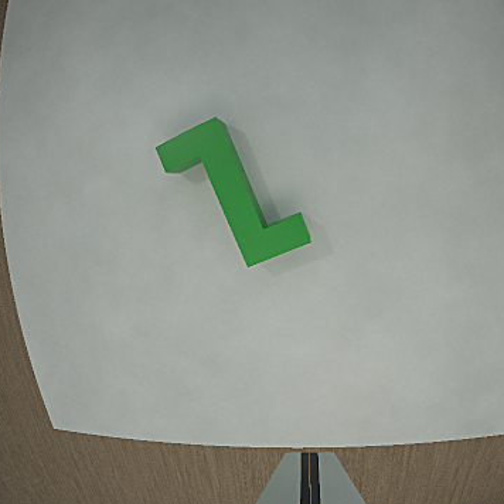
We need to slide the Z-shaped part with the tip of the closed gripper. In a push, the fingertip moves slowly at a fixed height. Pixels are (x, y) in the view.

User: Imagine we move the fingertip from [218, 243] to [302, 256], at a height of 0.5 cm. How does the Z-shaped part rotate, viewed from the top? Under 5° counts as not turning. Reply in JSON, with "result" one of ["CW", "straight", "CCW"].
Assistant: {"result": "CCW"}
